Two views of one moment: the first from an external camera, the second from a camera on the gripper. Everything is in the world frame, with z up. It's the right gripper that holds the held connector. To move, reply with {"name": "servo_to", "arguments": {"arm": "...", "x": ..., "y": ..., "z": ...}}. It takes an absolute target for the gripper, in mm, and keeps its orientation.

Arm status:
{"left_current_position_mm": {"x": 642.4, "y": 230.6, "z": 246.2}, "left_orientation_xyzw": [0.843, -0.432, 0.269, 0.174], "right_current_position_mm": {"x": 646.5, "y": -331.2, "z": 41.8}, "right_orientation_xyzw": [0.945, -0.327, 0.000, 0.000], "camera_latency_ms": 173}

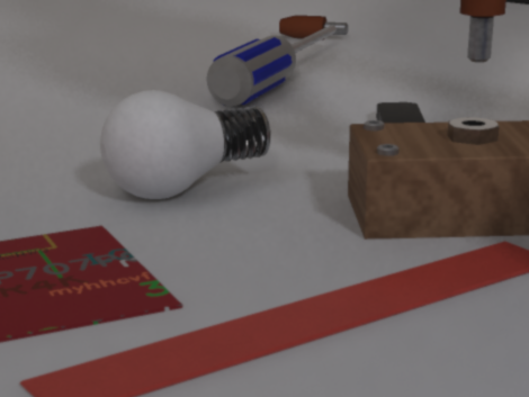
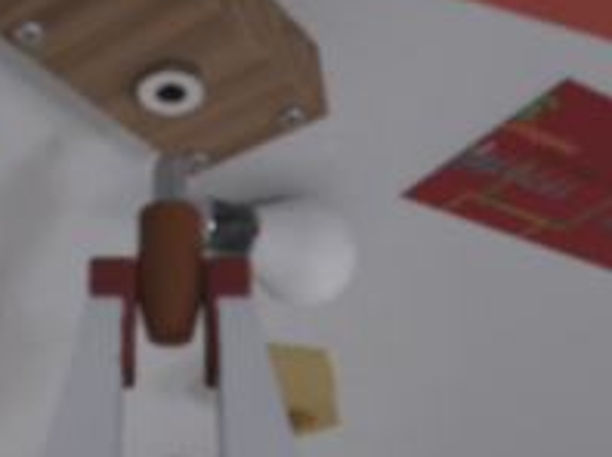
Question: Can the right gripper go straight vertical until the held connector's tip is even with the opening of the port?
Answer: {"name": "servo_to", "arguments": {"arm": "right", "x": 646.5, "y": -331.2, "z": 26.8}}
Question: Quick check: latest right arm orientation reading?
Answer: [0.945, -0.327, 0.000, 0.000]
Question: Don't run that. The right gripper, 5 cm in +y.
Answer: {"name": "servo_to", "arguments": {"arm": "right", "x": 646.5, "y": -281.2, "z": 41.8}}
